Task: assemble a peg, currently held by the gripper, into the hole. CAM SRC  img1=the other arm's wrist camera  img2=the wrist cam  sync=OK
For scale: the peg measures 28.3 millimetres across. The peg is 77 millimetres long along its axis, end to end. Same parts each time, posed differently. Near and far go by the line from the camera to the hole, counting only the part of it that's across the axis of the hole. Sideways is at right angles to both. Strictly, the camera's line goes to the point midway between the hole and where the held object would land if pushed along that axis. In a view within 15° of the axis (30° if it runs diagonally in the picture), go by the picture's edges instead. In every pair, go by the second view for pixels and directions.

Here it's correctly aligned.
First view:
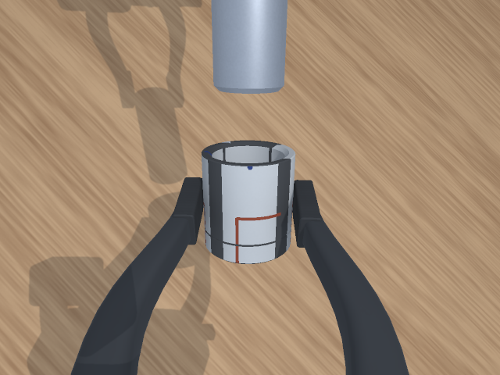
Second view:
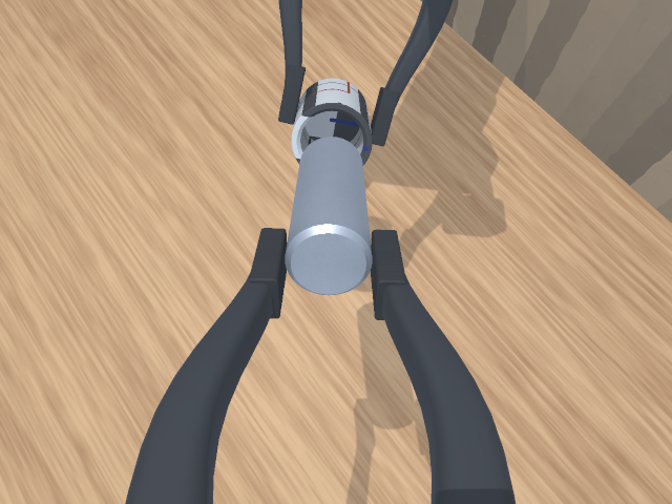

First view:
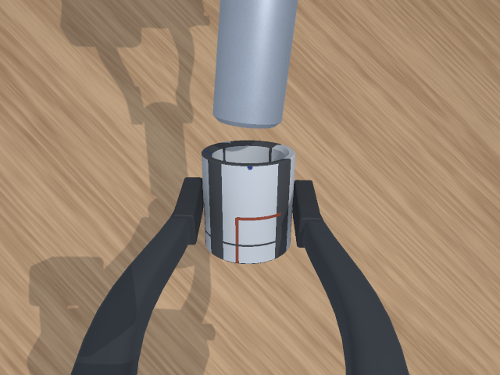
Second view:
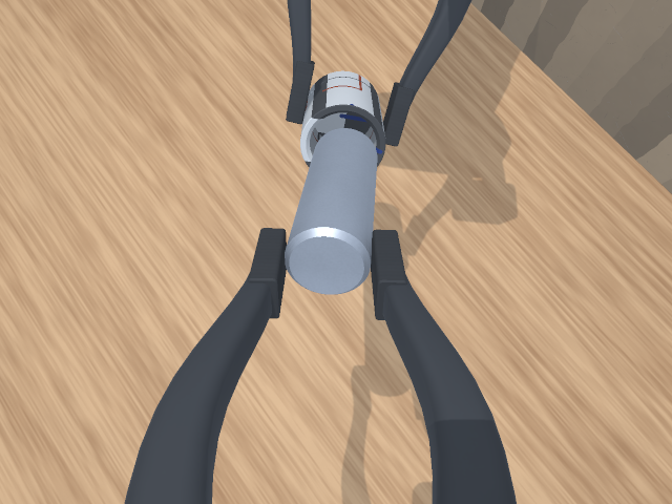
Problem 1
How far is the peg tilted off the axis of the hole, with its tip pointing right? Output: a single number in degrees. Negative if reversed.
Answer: 5
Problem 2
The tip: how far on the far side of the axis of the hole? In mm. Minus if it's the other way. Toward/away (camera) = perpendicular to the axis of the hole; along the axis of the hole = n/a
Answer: -1.8
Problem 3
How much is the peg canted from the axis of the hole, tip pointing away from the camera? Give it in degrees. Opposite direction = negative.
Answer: 1
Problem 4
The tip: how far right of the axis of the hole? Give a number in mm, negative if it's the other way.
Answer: 1.2
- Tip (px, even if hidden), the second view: [345, 156]

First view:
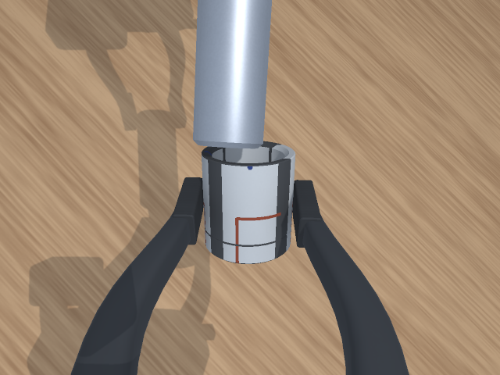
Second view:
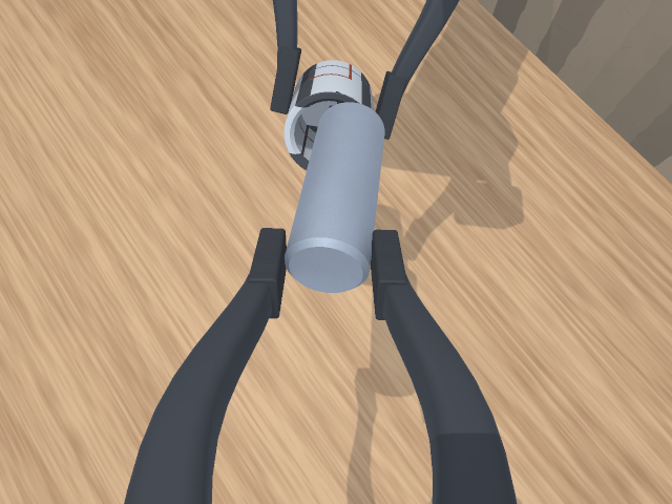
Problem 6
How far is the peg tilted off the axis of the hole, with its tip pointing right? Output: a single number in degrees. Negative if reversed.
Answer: 5
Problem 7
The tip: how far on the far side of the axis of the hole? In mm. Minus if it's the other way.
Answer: -6.5
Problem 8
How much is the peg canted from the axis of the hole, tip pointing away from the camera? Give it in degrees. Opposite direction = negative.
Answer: -12
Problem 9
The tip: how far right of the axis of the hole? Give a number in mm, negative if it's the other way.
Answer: 9.5
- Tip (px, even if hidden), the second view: [351, 128]

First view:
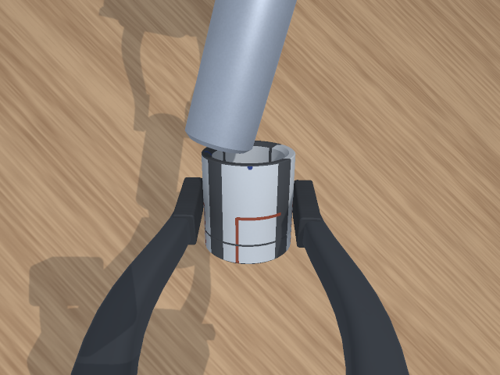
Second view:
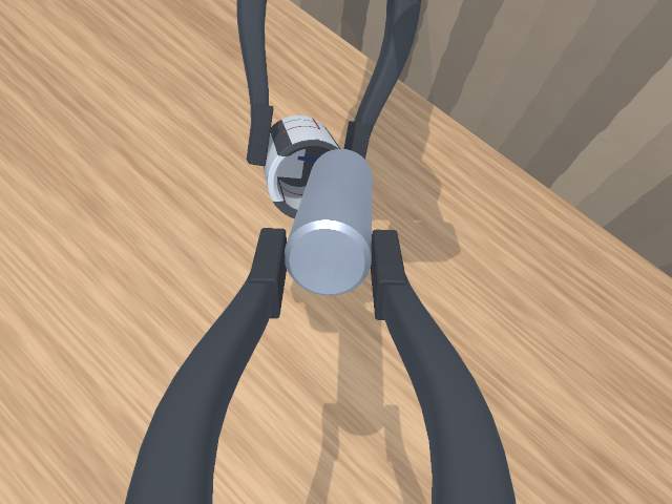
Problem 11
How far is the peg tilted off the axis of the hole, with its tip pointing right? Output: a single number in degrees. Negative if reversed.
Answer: 14
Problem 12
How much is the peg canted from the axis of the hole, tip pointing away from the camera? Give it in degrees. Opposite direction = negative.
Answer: 8
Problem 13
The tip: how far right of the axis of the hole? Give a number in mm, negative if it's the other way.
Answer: 13.5
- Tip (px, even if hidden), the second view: [341, 177]
